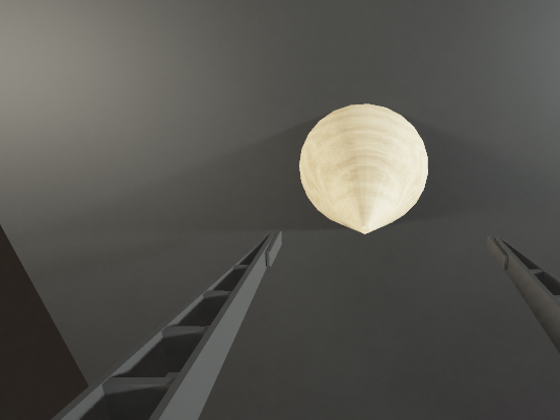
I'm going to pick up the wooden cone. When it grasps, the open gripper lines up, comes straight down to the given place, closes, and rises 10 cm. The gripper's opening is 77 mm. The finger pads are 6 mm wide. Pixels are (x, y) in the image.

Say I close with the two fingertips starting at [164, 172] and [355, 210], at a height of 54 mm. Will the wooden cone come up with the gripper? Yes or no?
No
